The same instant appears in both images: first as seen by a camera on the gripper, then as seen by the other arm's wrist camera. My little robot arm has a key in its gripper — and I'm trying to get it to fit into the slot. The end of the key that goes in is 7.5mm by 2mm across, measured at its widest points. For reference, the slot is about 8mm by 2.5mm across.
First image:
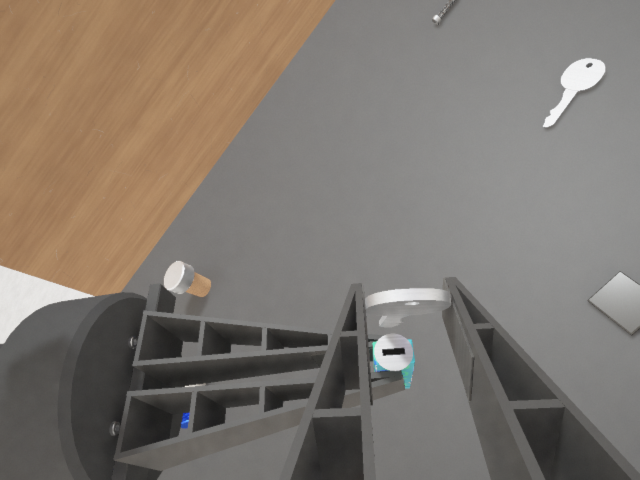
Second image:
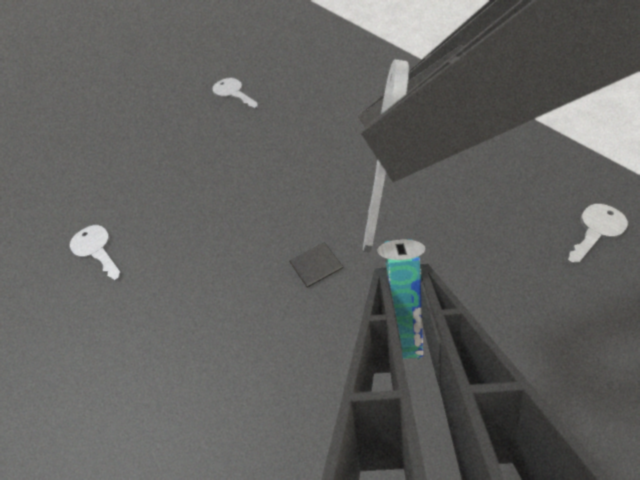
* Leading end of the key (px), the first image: (388, 324)
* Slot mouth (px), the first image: (393, 351)
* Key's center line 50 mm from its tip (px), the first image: (413, 295)
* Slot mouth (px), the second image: (401, 249)
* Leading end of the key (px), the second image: (366, 250)
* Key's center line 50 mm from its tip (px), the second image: (399, 66)
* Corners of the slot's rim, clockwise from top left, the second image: (395, 244), (403, 243), (407, 254), (398, 255)
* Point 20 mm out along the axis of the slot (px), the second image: (397, 182)
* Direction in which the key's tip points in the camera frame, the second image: [-0.13, 0.94, 0.32]
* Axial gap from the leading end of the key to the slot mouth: 0.8 mm
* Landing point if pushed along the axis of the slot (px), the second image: (366, 253)
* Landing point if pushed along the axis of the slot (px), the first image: (388, 325)

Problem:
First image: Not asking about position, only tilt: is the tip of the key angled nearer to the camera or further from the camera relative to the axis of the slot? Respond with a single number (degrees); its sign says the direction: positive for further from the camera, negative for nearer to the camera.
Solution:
13

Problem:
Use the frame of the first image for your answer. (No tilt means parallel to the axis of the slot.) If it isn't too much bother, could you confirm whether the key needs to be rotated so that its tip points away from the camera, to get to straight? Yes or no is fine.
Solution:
No

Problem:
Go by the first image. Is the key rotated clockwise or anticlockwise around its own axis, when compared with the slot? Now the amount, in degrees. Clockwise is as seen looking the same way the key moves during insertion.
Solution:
Clockwise, 1°

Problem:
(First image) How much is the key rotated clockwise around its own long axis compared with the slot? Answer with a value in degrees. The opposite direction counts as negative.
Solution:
1

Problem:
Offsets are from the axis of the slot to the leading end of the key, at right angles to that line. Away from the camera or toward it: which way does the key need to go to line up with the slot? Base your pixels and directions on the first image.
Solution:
toward

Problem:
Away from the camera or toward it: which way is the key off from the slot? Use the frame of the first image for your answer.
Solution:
away

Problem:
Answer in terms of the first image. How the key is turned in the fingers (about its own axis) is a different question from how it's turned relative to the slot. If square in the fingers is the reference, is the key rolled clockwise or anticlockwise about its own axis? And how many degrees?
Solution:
Clockwise, 1°

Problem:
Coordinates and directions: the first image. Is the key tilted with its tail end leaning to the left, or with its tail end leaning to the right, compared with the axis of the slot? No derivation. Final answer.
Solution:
Right

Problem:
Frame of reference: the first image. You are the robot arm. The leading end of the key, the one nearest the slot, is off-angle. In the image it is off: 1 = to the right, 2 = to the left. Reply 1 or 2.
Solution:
2

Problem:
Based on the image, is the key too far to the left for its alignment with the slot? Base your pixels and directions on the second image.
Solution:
Yes

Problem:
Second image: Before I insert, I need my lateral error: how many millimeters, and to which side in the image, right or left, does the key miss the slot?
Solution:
9.9 mm, left
